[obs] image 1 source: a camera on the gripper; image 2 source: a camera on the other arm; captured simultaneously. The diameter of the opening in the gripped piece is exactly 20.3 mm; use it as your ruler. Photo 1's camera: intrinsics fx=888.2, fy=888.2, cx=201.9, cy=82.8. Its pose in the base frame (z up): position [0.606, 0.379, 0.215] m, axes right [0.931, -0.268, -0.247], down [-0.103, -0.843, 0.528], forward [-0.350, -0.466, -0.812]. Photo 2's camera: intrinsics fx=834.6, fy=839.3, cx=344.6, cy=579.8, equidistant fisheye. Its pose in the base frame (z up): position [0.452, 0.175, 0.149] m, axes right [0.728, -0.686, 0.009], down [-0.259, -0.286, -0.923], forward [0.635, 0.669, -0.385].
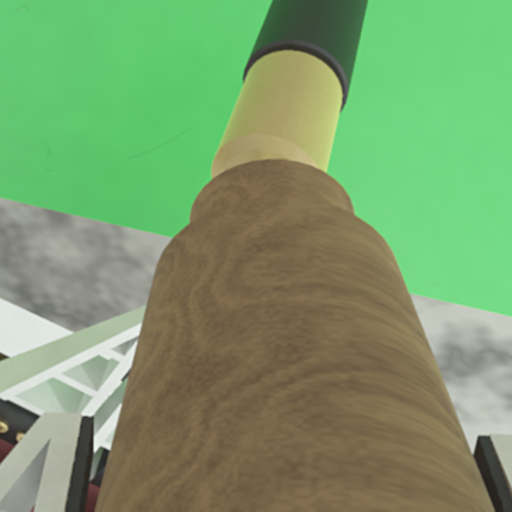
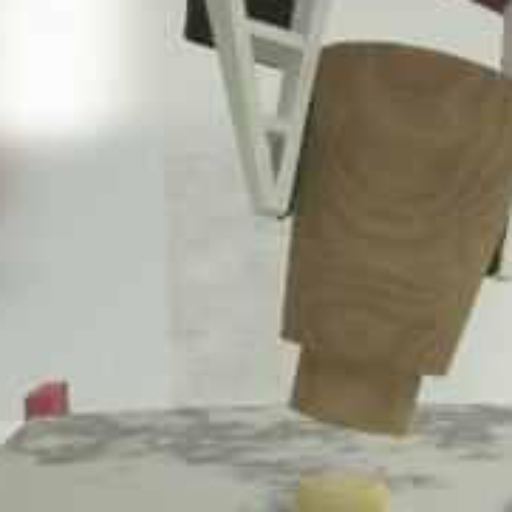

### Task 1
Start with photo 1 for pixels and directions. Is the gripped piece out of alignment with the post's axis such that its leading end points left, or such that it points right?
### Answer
Left
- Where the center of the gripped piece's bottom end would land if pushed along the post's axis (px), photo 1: [285, 173]
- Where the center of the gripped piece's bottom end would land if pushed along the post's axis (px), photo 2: [347, 475]
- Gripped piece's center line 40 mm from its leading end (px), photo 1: [287, 466]
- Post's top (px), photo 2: [340, 481]
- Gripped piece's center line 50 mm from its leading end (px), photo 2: [405, 180]
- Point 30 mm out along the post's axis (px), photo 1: [222, 323]
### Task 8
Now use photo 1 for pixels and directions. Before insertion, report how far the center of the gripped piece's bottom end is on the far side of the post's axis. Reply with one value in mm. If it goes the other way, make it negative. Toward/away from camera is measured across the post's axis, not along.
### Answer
-4.0
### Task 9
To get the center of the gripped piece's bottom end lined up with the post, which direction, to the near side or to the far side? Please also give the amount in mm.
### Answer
Far side, 4.0 mm
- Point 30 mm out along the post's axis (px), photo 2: [341, 332]
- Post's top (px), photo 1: [263, 187]
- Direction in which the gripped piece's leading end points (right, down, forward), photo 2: [-0.23, 0.92, 0.31]
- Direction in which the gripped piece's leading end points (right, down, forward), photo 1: [0.02, -0.58, 0.82]
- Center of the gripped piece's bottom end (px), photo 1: [271, 221]
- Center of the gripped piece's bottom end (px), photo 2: [348, 419]
